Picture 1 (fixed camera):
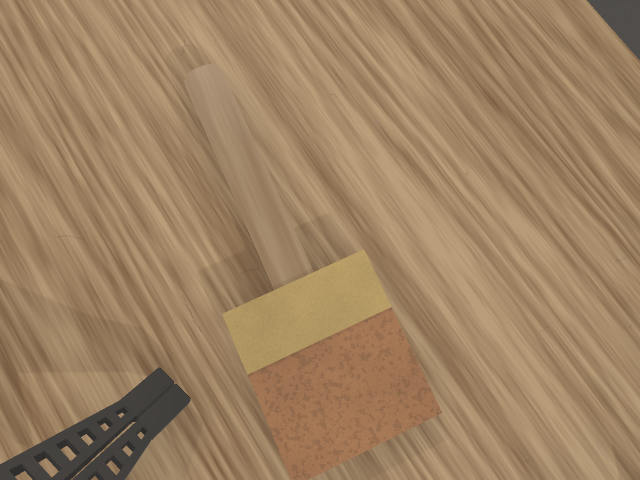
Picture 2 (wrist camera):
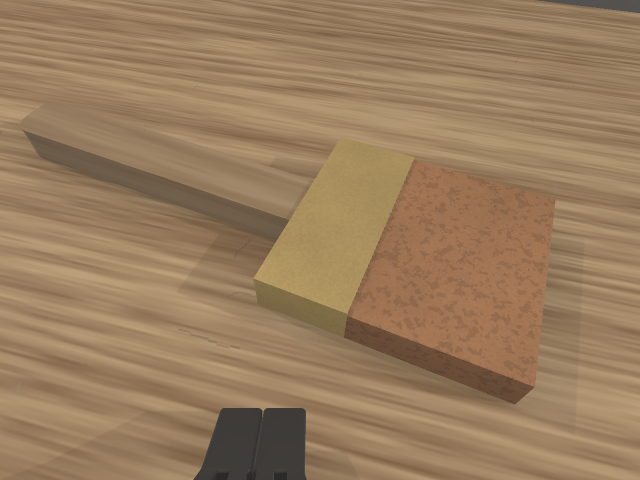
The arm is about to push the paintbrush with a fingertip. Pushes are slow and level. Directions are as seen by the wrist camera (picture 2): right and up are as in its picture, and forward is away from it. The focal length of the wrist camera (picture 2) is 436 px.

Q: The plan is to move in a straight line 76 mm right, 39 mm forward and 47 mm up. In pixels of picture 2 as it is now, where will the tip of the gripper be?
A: (526, 217)

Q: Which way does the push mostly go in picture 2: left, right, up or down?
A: right

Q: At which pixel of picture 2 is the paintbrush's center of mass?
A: (318, 217)

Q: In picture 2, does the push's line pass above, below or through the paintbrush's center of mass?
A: Below it

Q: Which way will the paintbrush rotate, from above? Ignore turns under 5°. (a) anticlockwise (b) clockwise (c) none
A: a

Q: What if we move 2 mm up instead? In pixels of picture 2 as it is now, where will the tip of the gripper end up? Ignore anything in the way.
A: (263, 412)
